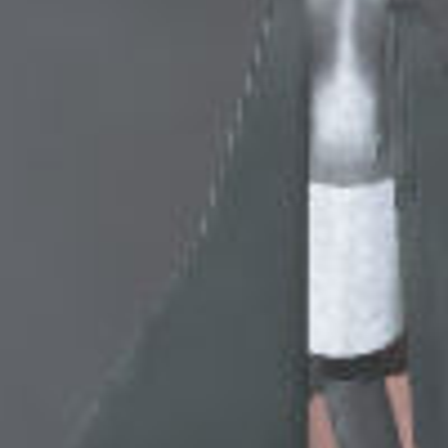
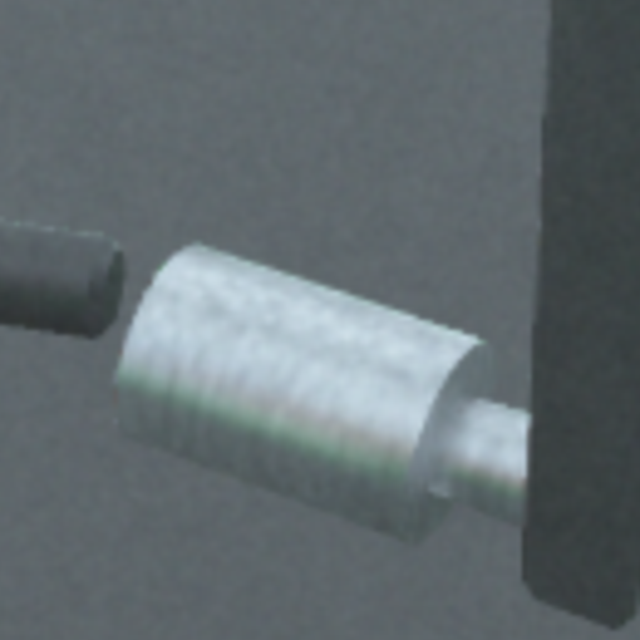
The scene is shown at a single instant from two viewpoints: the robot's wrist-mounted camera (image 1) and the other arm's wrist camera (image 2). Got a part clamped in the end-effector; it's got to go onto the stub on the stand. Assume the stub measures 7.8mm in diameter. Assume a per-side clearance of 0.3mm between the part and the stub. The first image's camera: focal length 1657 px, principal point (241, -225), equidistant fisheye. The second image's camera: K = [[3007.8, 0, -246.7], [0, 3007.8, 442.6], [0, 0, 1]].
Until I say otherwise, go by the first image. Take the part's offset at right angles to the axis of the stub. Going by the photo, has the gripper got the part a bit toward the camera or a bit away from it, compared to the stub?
A bit away from the camera, 4 mm.
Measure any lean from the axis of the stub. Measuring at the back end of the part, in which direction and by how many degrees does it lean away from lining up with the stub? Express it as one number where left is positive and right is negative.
-13°
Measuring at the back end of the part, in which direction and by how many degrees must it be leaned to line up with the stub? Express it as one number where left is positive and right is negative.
+13°
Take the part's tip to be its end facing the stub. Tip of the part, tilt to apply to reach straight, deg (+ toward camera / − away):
-2°
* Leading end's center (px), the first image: (339, 320)
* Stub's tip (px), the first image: (347, 364)
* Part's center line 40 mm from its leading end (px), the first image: (346, 14)
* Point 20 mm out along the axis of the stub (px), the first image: (311, 232)
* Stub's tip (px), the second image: (113, 289)
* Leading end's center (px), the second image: (163, 341)
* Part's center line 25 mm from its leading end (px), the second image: (477, 453)
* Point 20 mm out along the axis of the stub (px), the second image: (383, 330)
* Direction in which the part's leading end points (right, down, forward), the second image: [-0.82, -0.33, 0.47]
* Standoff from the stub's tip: 0.4 cm
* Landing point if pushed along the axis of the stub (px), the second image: (113, 333)
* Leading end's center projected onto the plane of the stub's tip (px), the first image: (346, 344)
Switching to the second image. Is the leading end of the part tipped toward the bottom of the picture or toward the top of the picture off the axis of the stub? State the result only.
Up
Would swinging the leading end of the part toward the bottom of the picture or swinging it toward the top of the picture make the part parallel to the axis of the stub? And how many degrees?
Down, 10°
